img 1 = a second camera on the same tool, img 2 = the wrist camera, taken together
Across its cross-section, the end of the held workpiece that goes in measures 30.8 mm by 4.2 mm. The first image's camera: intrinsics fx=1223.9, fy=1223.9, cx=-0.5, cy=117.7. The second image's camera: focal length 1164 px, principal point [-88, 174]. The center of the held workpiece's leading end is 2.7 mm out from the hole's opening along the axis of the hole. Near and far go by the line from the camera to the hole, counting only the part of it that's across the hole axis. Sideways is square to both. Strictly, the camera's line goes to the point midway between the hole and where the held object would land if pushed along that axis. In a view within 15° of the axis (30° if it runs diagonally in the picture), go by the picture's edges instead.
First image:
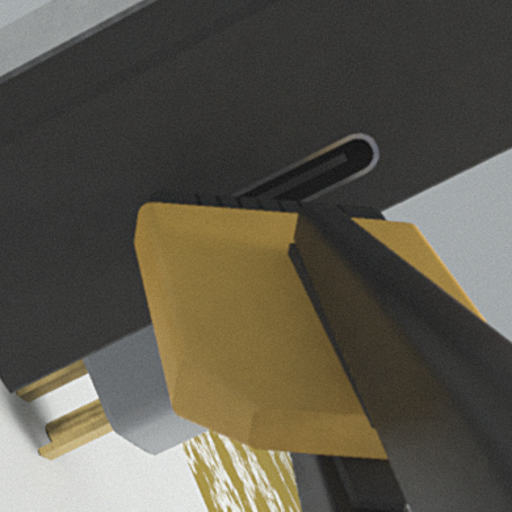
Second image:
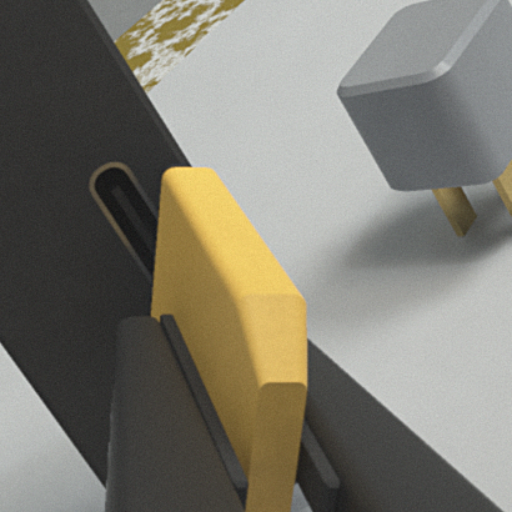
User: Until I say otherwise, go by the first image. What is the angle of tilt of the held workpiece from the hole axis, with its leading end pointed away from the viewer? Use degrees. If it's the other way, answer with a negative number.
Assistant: 4
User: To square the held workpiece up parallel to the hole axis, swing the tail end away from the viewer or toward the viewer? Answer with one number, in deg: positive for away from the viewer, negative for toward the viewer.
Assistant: 4
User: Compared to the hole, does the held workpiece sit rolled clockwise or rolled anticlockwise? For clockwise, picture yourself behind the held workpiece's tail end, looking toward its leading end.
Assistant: Clockwise
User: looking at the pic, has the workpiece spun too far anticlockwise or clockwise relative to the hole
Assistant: clockwise
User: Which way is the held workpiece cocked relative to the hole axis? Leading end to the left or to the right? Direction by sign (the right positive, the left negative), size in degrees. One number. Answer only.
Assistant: 1
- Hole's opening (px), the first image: [261, 202]
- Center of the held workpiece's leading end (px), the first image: [264, 212]
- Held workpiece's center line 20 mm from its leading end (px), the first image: [299, 287]
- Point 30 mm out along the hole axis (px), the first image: [329, 328]
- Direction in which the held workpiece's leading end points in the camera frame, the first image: [0.00, -0.35, 0.94]
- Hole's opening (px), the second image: [161, 260]
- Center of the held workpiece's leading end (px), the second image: [167, 269]
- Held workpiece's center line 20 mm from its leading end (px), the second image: [202, 340]
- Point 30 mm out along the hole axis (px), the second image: [226, 357]
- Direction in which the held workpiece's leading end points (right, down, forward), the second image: [0.00, -0.35, 0.94]
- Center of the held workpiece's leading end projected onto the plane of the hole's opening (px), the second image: [163, 261]
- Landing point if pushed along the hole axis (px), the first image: [259, 203]
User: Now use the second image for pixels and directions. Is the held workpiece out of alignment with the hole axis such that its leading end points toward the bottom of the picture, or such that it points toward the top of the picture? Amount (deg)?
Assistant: Up, 3°
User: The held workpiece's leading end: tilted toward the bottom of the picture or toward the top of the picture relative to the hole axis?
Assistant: Up
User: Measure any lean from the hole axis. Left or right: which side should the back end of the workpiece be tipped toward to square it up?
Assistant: Right
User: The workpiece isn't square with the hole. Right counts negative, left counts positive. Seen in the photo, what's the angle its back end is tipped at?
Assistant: 2°
